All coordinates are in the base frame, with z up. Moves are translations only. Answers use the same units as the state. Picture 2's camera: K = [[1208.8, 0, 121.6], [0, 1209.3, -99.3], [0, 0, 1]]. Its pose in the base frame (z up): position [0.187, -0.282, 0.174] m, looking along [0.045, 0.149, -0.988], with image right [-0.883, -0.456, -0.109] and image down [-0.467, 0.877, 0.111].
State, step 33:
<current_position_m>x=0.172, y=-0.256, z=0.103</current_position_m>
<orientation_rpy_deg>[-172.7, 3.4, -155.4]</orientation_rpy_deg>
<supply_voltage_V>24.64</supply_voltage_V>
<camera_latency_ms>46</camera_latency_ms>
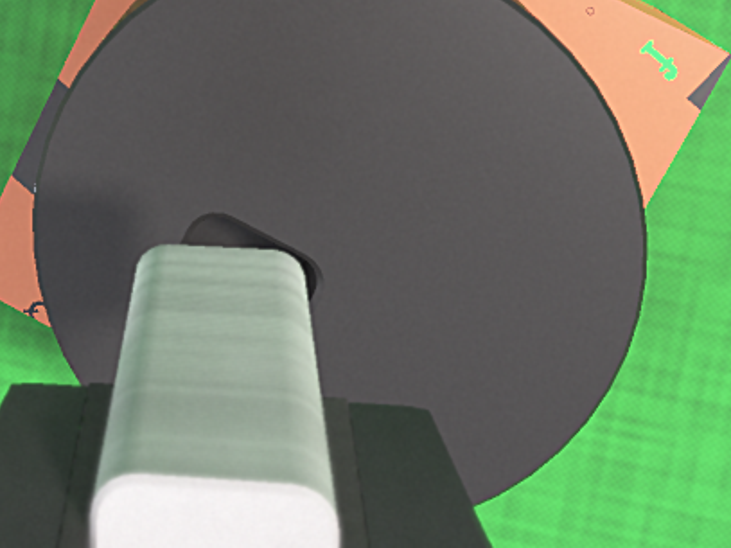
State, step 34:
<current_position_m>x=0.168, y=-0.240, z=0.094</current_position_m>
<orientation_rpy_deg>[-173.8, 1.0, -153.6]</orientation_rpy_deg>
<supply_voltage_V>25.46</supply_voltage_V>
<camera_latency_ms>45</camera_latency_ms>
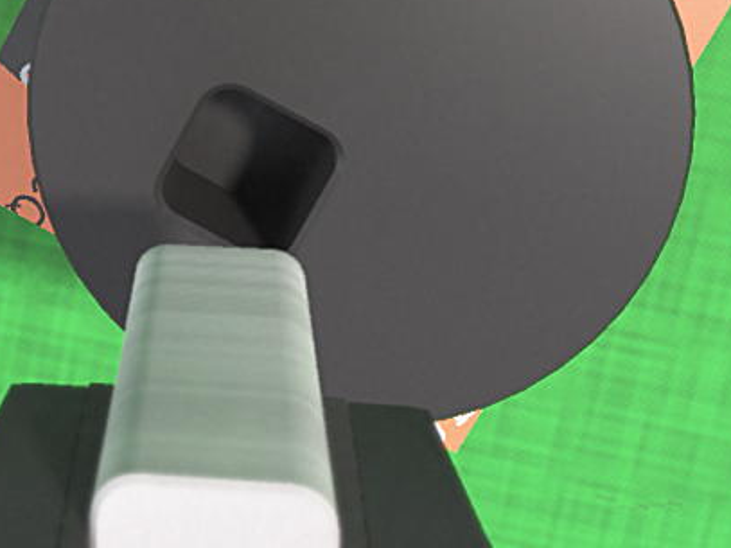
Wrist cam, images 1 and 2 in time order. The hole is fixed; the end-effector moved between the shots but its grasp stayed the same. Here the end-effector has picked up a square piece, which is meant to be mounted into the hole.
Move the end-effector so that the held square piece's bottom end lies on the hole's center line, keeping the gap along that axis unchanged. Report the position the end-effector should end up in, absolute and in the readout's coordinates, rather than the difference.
x=0.169, y=-0.247, z=0.094

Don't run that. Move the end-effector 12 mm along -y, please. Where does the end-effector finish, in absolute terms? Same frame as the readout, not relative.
x=0.168, y=-0.252, z=0.094

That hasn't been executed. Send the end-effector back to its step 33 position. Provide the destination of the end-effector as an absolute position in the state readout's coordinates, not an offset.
x=0.172, y=-0.256, z=0.103
